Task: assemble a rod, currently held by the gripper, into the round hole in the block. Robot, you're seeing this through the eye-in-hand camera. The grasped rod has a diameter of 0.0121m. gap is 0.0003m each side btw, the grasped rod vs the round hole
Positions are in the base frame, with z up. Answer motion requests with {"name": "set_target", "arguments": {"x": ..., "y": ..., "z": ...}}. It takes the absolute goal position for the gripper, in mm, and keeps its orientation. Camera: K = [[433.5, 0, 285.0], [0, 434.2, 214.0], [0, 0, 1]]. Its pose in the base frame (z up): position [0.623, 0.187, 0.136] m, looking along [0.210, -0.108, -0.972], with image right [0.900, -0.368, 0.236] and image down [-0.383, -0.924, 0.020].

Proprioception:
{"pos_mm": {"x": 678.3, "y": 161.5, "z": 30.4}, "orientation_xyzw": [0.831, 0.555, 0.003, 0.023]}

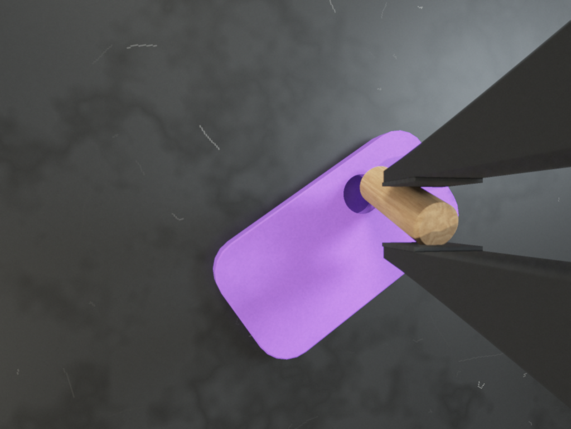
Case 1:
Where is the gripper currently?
{"x": 678.3, "y": 161.5, "z": 30.4}
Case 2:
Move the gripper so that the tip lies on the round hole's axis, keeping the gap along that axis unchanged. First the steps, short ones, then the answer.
Now at {"x": 678.3, "y": 161.5, "z": 30.4}
Move by {"x": -5.0, "y": -1.4, "z": 0.0}
x: 678.3 - 5.0 = 673.3
y: 161.5 - 1.4 = 160.1
z: 30.4 + 0.0 = 30.4
Final answer: {"name": "set_target", "arguments": {"x": 673.3, "y": 160.1, "z": 30.4}}
